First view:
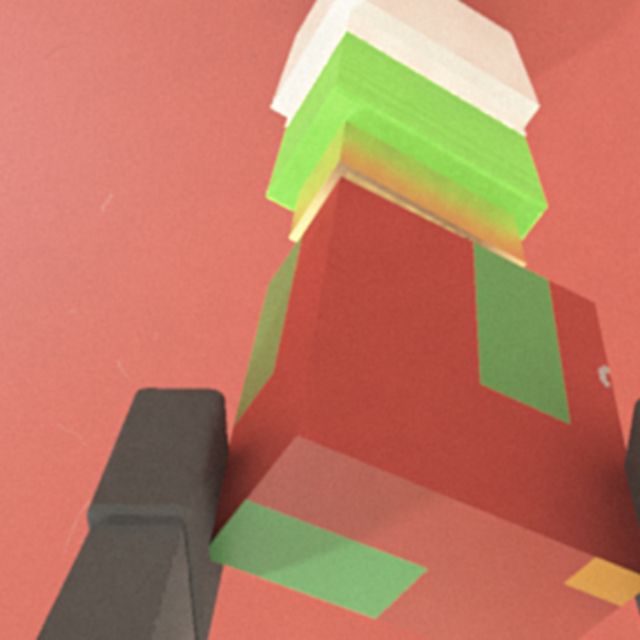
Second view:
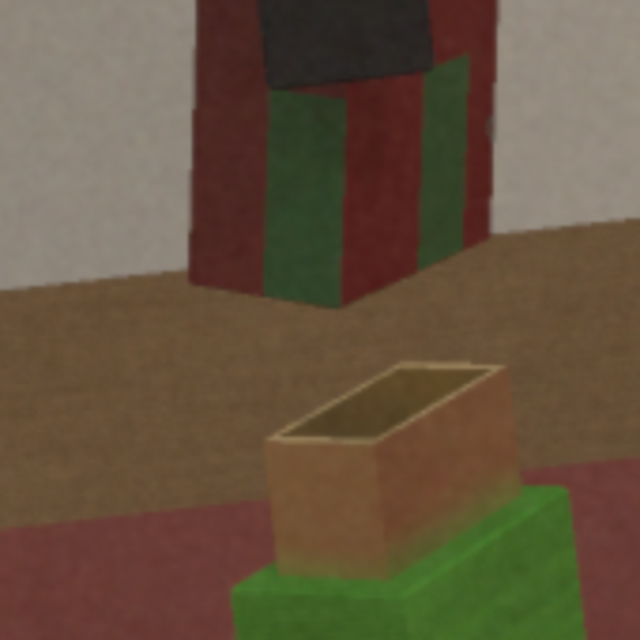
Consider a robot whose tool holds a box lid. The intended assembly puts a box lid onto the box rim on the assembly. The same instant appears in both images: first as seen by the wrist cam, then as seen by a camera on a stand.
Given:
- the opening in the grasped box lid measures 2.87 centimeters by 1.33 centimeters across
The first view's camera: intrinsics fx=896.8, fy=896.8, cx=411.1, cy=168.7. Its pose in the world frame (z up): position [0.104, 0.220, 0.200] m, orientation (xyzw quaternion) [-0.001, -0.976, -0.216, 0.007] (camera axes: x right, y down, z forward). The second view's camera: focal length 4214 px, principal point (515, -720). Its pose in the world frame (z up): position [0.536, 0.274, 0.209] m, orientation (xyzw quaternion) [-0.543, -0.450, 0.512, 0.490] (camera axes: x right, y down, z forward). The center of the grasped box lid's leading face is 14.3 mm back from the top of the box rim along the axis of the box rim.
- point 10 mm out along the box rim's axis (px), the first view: (409, 293)
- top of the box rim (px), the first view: (408, 251)
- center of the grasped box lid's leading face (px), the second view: (342, 261)

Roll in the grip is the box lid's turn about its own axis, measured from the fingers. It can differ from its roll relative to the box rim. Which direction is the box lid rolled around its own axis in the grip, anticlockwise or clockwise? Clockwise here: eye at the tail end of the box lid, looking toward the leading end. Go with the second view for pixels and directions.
clockwise
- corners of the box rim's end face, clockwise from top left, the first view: (339, 160), (526, 263), (471, 333), (289, 238)
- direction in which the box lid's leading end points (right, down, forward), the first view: [0.03, -0.55, 0.84]
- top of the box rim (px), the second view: (387, 402)
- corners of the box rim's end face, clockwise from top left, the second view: (263, 440), (401, 362), (507, 364), (373, 444)
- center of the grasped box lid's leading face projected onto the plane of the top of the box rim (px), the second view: (358, 399)
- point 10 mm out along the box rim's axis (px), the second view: (376, 304)

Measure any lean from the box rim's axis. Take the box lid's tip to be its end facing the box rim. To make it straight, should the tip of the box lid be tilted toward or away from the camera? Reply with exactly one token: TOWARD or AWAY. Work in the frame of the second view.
TOWARD
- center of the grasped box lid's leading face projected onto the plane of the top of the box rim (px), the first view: (427, 231)

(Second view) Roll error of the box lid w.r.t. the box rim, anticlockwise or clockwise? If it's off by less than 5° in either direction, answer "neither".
neither
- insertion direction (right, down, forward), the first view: [-0.01, -0.42, 0.91]
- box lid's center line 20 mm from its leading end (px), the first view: (429, 430)
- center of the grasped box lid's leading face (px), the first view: (431, 291)

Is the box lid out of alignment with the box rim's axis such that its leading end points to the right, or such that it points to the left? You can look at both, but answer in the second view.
left
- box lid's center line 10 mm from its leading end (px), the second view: (346, 165)

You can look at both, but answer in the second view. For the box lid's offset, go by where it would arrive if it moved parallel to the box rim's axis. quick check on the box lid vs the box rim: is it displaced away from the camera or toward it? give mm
away from the camera, 2 mm
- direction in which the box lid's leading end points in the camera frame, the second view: [-0.03, 1.00, 0.03]
